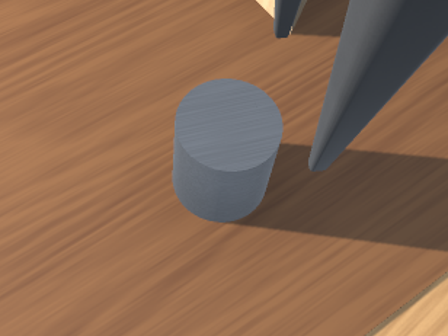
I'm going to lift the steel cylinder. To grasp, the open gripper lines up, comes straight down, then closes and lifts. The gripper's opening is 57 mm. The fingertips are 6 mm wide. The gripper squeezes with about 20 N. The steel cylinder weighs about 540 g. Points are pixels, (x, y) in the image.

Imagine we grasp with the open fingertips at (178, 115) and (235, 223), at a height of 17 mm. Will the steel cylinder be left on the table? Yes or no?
No
